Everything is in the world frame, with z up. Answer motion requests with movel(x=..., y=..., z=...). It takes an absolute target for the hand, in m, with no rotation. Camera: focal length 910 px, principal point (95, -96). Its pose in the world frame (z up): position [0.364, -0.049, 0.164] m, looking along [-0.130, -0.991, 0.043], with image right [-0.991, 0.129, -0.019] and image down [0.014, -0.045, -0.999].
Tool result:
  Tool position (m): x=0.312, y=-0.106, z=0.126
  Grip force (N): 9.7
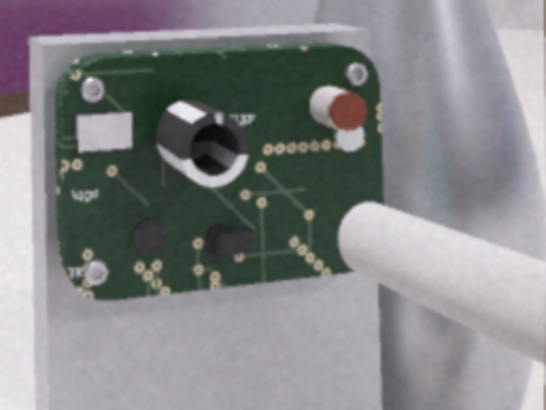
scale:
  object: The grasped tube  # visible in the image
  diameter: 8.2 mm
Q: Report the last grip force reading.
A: 9.7 N
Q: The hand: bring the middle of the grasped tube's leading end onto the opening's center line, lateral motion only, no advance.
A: movel(x=0.312, y=-0.106, z=0.126)
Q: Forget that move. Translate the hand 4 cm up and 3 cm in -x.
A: movel(x=0.282, y=-0.106, z=0.166)
